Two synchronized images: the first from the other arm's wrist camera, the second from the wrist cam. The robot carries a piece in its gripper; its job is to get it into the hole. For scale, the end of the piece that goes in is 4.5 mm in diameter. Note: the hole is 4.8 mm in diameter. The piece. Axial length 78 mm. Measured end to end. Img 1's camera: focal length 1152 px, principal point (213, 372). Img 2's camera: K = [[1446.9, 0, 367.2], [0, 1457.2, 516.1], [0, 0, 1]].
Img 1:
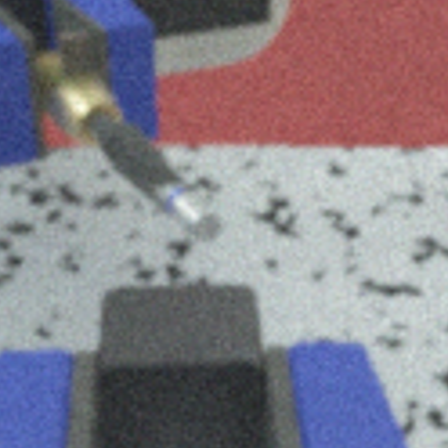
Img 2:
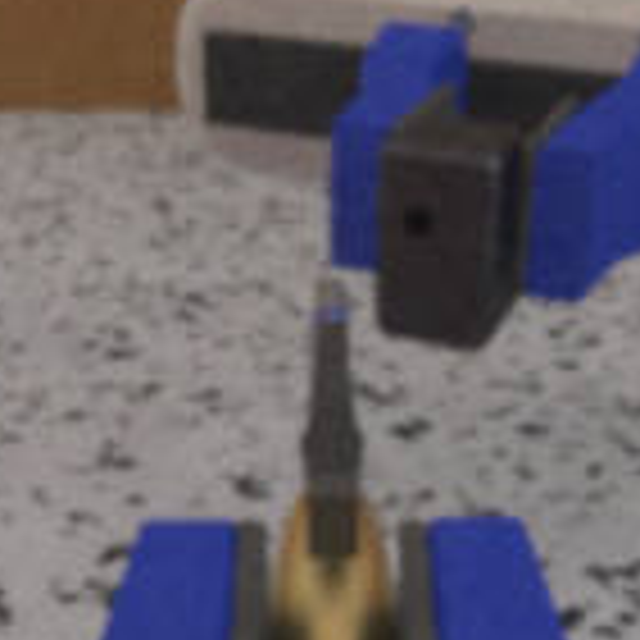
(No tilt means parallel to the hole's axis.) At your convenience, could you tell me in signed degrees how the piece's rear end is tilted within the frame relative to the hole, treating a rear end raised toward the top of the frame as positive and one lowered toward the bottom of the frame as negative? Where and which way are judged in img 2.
-6°

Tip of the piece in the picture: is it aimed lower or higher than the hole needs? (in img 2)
higher

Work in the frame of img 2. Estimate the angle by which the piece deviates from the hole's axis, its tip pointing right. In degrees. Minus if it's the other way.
-21

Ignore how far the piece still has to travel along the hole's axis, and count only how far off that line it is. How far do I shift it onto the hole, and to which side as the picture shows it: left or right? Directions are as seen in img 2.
2 mm to the right

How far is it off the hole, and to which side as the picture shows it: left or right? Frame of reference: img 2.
2 mm to the left

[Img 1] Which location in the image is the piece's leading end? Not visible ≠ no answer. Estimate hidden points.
(207, 227)

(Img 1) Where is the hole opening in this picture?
(202, 353)

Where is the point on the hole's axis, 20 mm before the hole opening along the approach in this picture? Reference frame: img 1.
(198, 263)

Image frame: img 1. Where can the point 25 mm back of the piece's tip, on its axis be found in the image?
(143, 166)

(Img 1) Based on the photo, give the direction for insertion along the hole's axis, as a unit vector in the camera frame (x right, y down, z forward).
[0.04, 0.61, -0.79]

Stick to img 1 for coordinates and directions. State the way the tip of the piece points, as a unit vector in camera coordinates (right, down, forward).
[0.40, 0.48, -0.78]

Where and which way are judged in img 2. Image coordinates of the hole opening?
(416, 224)

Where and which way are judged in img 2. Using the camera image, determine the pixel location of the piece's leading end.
(330, 293)

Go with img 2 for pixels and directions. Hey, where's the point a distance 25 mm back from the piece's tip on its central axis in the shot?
(331, 401)

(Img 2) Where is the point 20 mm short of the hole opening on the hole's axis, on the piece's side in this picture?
(366, 273)

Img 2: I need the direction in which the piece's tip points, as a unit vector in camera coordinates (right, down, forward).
[-0.02, -0.59, 0.81]

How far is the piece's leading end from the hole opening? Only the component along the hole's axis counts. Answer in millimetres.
29 mm

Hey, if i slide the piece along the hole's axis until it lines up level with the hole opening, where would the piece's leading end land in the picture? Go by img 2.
(405, 220)

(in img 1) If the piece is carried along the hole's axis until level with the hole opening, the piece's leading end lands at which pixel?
(216, 352)

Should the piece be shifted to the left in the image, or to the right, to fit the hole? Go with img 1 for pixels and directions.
It should be shifted to the left.

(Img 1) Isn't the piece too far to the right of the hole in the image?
Yes

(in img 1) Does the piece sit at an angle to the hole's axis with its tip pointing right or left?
Right

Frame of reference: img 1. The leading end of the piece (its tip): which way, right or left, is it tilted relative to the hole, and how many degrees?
Right, 21°
